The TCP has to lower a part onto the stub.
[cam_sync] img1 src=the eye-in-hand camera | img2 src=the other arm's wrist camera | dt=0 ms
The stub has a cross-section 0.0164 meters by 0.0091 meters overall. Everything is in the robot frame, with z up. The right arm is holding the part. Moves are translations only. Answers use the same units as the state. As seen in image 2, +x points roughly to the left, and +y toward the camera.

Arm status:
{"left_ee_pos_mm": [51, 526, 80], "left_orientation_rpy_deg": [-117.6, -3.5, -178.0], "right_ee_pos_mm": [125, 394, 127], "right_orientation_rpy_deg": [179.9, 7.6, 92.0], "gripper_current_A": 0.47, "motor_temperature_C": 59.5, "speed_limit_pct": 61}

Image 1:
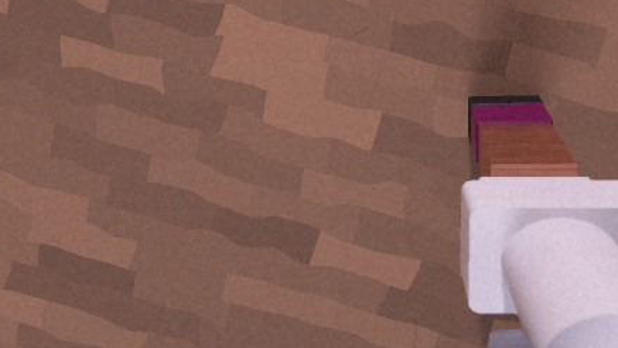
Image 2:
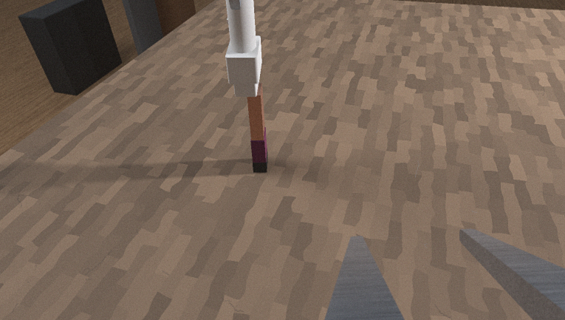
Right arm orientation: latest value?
[179.9, 7.6, 92.0]

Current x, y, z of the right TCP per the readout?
[125, 394, 127]
